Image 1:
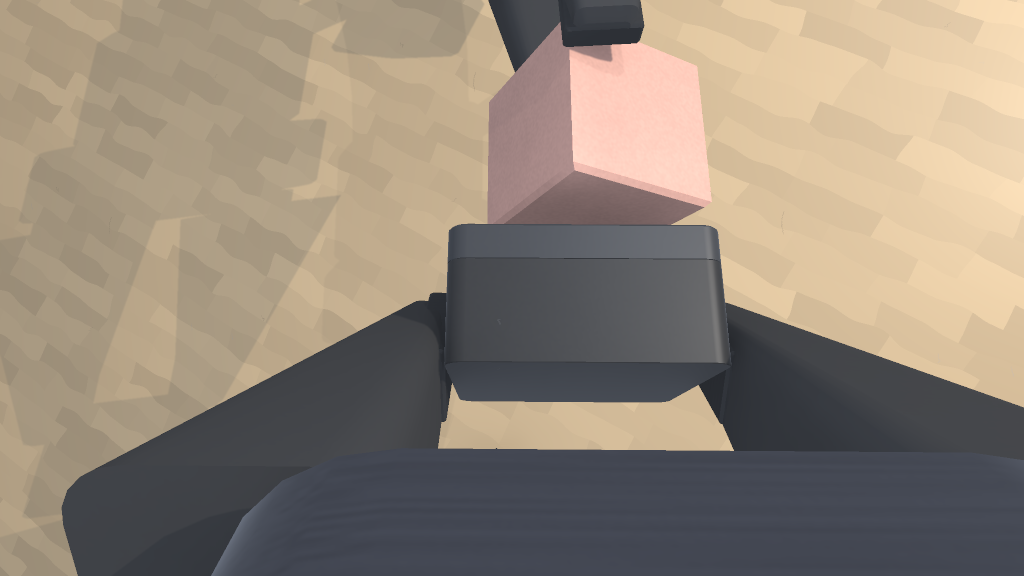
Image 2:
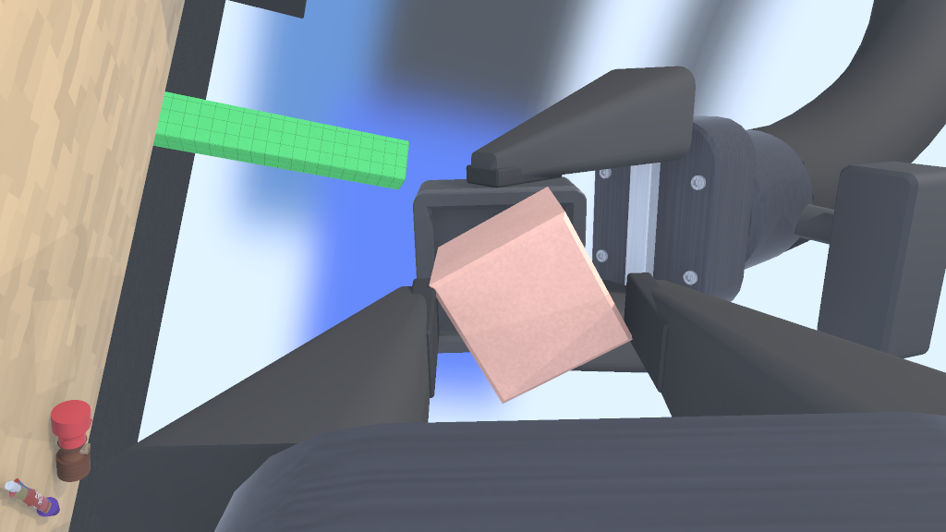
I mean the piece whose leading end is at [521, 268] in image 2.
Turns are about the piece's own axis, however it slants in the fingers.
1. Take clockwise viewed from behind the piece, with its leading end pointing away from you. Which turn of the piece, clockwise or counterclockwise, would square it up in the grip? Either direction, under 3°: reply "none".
clockwise

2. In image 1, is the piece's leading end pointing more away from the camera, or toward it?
toward

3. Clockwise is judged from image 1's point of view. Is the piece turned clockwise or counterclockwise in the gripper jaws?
clockwise

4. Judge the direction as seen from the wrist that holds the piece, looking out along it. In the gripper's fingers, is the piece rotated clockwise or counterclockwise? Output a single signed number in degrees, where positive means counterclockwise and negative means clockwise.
28.4

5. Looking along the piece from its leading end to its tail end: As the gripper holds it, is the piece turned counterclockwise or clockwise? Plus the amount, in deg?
clockwise, 28.4°
